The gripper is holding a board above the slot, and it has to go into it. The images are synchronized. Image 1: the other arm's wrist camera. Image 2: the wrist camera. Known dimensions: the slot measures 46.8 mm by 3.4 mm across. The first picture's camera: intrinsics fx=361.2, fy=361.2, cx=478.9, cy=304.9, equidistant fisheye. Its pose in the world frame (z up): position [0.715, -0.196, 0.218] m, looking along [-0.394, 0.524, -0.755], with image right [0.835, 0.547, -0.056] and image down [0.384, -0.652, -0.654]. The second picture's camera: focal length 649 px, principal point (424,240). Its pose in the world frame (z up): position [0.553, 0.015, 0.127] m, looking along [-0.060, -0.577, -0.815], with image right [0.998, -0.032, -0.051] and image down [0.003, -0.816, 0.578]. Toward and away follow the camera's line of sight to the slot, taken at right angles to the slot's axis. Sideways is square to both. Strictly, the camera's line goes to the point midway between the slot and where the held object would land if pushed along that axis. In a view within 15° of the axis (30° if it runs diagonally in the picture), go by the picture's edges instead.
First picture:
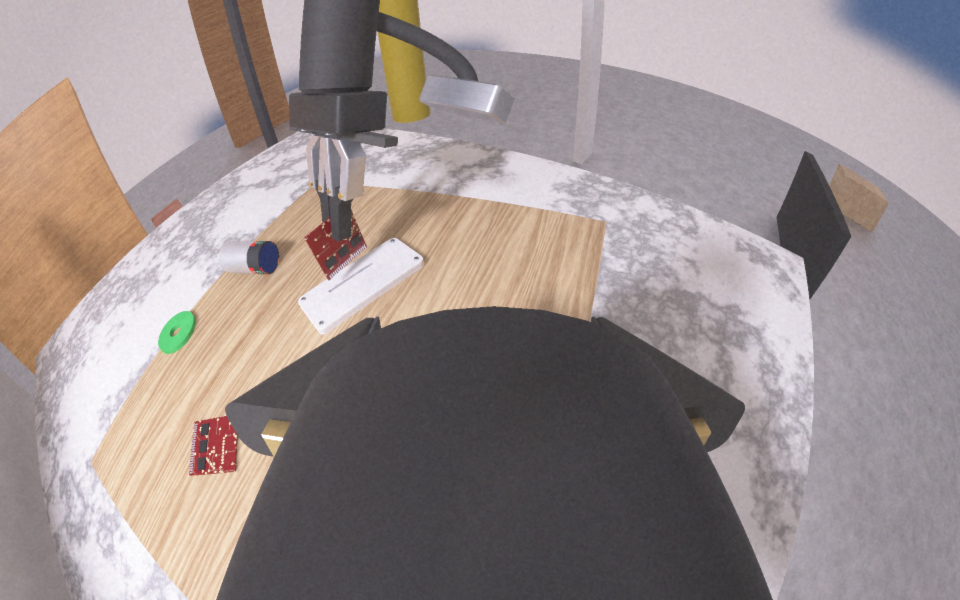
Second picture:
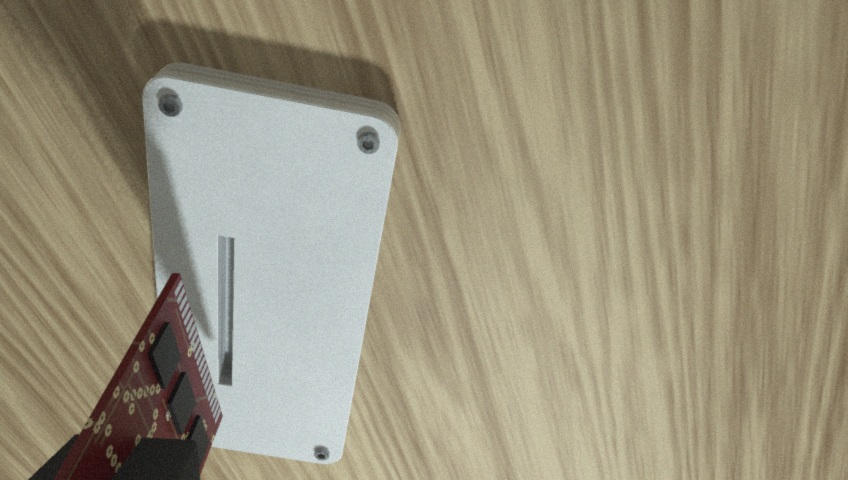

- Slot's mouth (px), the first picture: (351,276)
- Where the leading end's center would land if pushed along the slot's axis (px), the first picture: (352,274)
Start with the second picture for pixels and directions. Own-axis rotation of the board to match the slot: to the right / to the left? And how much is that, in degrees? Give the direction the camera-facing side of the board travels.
Right, 10 degrees
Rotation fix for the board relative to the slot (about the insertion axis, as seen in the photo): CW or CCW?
CW
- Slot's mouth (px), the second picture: (225,317)
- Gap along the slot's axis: 13 mm
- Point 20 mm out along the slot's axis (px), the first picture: (344,259)
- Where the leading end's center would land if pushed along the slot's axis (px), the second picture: (219,309)
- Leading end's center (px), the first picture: (347,263)
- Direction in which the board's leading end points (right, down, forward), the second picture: [0.08, -0.62, 0.78]
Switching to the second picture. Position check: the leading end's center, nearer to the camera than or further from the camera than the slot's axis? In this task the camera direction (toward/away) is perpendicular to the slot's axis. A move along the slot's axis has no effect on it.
Nearer
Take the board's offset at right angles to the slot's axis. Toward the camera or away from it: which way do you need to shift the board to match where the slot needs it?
Away
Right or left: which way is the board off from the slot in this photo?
It's off to the left.
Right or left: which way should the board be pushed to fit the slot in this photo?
It should be pushed to the right.
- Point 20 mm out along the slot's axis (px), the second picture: (196,382)
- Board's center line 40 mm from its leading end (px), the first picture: (330,226)
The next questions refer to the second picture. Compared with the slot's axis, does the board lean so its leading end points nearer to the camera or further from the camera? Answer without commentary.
Nearer
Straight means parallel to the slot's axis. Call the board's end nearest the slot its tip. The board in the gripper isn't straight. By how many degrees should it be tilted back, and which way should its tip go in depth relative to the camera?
4°, tip away from the camera
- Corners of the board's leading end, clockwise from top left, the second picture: (172,273), (180,273), (222,414), (216,414)
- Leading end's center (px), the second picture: (200,351)
